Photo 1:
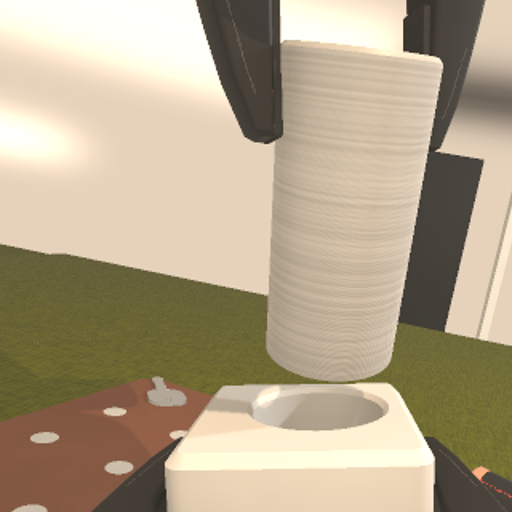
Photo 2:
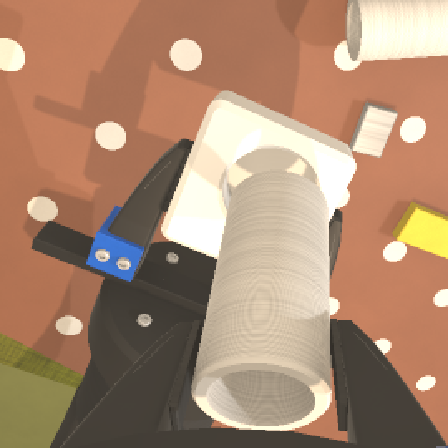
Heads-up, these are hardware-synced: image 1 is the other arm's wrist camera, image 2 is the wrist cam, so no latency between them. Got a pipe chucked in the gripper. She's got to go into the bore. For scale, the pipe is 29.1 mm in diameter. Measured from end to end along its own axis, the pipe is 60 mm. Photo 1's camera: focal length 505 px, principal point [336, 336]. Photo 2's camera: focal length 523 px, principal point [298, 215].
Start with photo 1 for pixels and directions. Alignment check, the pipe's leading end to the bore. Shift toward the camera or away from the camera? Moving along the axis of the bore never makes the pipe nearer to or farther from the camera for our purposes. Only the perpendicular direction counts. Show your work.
Photo 1: leading end at [329, 346], bore at [318, 405]
Photo 2: leading end at [278, 210], bore at [269, 195]
Let g be the gap along the axis, d the offset away from photo 1's camera, and s the offset to the right in photo 1
s ≈ 2.7 mm
In photo 1 it looks 13.6 mm out along the axis: 0.95 g + 0.3 d = 13.6
In photo 2 it looks 4.0 mm out along the axis: 0.35 g - 0.9 d + 0.28 s = 4.0
Solving: g = 13.8 mm, d = 1.7 mm
Answer: toward

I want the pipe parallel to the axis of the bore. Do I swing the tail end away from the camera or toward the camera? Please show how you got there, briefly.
If it were straight, the pipe would be seen about 79° from end-on
It's seen about 61° from end-on
Its tail end leans 79 - 61 = 18° toward the camera, so its leading end points away from the camera
Answer: away

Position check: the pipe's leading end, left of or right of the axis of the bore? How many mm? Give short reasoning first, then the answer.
Leading end at [329, 346], bore at [318, 405]
Gap along the axis ≈ 13.7 mm
Pushed straight in, it lands at [329, 403]
Its miss has a component of 11.4 px right
Scale that way ≈ 4.25 px/mm
Offset = 11.4 / 4.25 = 2.7 mm
Answer: right, 2.7 mm
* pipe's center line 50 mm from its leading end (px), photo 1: [354, 113]
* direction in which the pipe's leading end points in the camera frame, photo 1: [-0.10, 0.88, 0.47]
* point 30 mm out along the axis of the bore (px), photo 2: [265, 234]
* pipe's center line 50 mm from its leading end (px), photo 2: [265, 356]
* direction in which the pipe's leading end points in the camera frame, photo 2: [0.03, -0.66, 0.75]
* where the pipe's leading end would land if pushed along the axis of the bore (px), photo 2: [279, 194]
